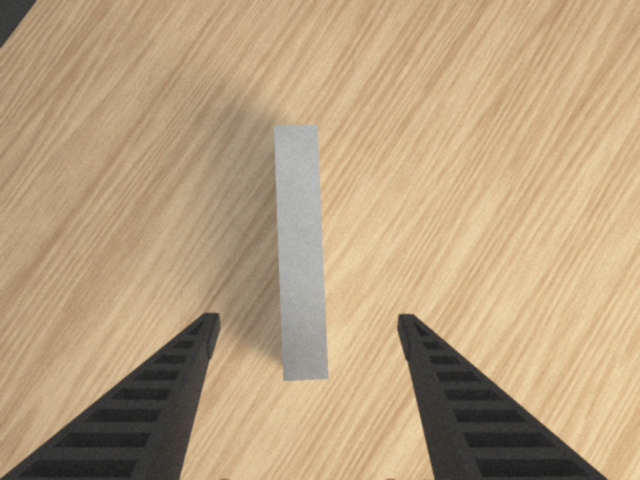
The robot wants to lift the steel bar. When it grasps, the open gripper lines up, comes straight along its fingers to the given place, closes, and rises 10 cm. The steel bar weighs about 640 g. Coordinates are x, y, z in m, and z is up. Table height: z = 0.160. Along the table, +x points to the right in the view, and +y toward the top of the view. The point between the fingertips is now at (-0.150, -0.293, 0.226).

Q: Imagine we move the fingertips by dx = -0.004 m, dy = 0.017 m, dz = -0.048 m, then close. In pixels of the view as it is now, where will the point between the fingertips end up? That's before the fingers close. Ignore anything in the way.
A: (302, 279)

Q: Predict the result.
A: It's held firmly, and lifts cleanly.
